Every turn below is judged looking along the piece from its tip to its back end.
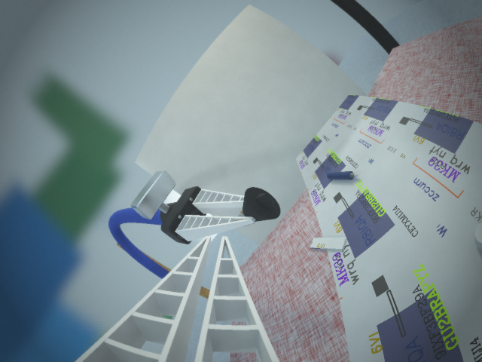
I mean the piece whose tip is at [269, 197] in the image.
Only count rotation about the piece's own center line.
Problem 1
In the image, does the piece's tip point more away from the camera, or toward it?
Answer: Toward
